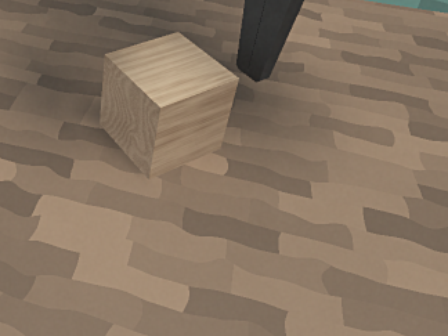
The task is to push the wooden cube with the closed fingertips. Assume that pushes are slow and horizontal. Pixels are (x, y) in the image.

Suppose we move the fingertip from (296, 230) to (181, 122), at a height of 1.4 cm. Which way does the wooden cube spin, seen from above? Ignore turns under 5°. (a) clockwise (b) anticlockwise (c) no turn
c
